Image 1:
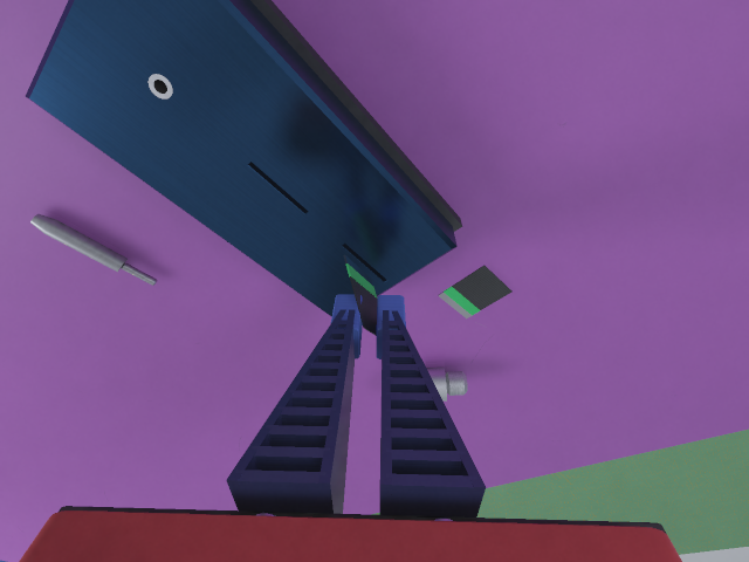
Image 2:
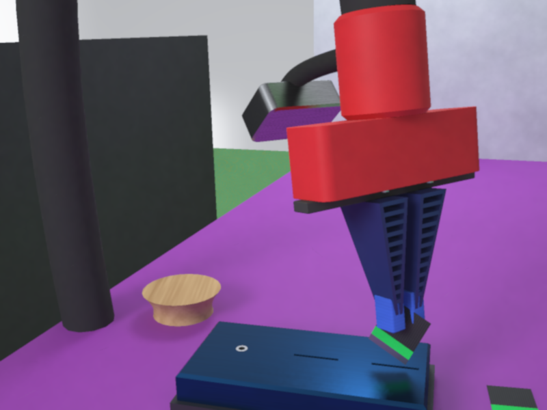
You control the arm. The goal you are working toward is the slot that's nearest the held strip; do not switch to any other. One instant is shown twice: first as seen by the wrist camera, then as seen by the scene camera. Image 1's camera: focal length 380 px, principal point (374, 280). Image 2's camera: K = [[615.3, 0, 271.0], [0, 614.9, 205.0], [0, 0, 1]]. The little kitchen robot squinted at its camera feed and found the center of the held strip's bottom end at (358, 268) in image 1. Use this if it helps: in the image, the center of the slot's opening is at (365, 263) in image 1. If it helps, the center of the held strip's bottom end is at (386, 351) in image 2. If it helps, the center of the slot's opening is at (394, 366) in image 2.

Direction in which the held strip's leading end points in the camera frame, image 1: [-0.26, -0.85, 0.47]
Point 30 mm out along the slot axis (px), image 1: (362, 312)
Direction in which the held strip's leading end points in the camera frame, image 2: [-0.39, 0.85, 0.37]
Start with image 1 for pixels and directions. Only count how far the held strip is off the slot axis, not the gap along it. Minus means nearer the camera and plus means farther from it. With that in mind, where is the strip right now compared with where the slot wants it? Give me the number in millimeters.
-5 mm
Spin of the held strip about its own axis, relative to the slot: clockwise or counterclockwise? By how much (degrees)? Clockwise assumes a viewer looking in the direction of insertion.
Clockwise, 16 degrees
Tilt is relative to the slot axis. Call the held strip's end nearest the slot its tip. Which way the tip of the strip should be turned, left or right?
It should be turned to the right.
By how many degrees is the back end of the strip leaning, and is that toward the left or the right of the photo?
18°, toward the right.
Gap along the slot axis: 9 mm
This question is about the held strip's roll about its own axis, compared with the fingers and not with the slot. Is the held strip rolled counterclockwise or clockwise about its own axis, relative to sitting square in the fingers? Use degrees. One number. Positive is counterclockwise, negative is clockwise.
+23
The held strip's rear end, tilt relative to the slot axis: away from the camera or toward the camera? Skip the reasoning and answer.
Away
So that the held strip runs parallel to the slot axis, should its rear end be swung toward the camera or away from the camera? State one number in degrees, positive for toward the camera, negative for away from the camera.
+18
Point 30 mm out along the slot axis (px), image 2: (396, 321)
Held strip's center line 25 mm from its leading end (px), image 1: (373, 321)
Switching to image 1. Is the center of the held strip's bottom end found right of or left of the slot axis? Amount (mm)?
Left, 3 mm
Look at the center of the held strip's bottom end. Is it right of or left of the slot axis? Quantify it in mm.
Left, 3 mm
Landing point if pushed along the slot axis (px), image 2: (386, 364)
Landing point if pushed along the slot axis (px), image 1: (359, 255)
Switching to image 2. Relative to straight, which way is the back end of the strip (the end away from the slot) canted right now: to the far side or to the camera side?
Camera side
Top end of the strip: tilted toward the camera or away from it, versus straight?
Toward
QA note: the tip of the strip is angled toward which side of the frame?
Left
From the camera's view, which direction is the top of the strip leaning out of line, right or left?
Right
